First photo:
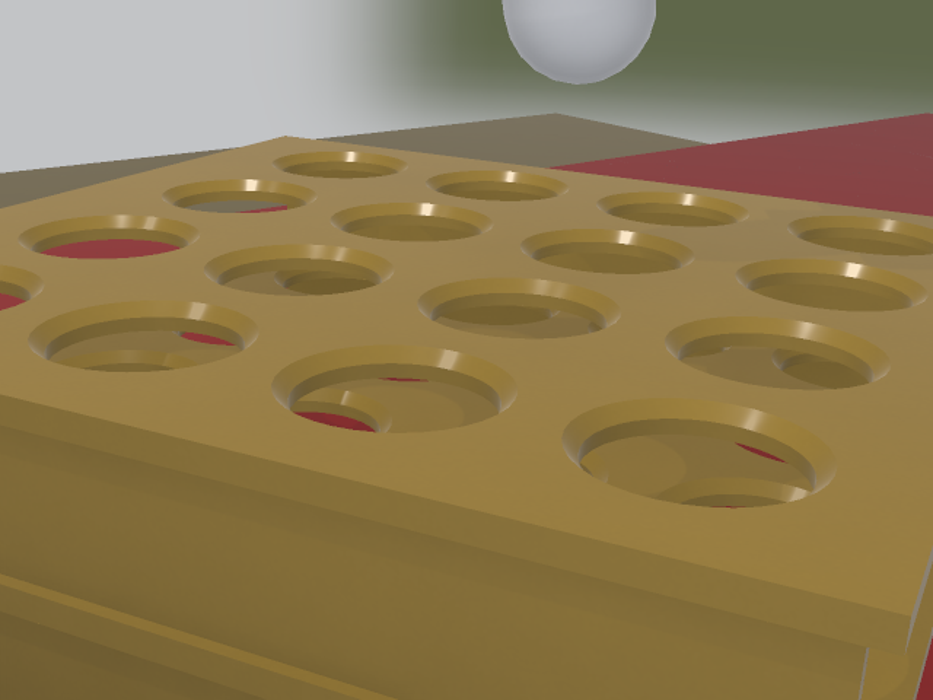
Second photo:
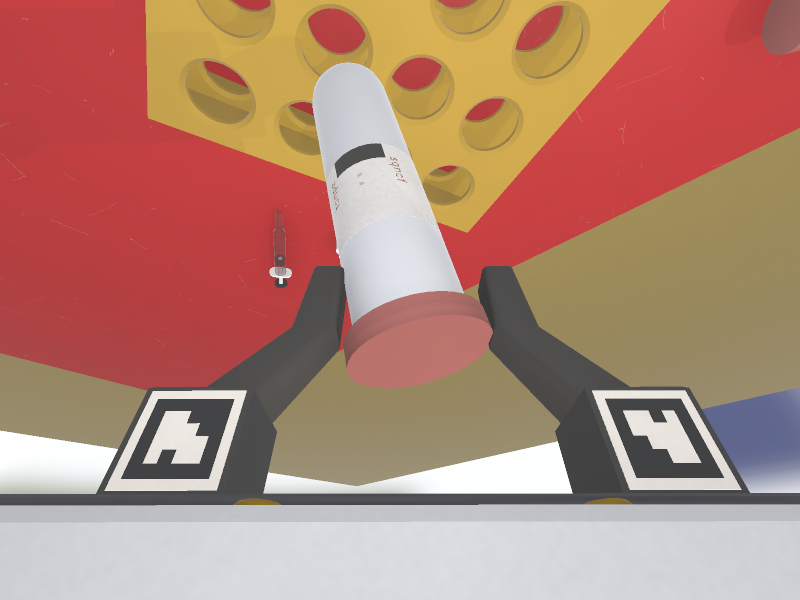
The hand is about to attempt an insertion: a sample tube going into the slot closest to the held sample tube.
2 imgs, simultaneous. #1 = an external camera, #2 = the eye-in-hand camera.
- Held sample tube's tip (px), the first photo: [588, 81]
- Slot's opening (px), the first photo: [606, 250]
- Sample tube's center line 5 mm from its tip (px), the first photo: [584, 52]
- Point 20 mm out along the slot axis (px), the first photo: [614, 138]
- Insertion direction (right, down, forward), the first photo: [-0.03, 0.94, 0.34]
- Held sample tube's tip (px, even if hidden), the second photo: [345, 87]
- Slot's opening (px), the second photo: [334, 50]
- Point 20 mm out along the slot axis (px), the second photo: [331, 73]
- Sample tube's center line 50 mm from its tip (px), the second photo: [369, 174]
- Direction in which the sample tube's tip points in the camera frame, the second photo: [-0.22, -0.81, 0.55]
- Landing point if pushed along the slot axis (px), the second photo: [347, 51]
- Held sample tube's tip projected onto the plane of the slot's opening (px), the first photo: [577, 248]
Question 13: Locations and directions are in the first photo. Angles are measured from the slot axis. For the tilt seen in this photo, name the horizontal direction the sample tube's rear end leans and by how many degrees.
Left, 10°
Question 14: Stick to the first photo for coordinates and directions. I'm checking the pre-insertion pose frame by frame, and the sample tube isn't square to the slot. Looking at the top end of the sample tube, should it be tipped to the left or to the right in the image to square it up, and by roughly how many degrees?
To the right, about 10°
